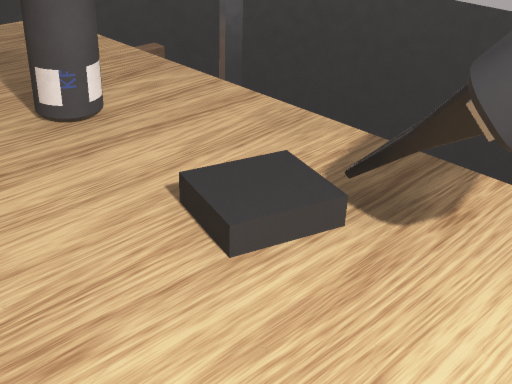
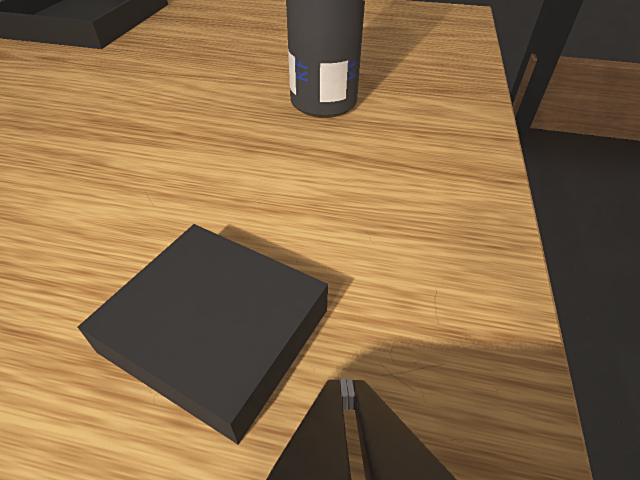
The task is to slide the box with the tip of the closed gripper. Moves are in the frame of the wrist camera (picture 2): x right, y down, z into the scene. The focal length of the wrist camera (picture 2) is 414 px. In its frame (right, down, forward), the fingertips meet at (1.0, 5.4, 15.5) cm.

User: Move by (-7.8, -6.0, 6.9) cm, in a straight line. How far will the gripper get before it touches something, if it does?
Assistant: About 2.2 cm

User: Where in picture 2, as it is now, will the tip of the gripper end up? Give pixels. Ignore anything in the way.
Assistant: (193, 230)
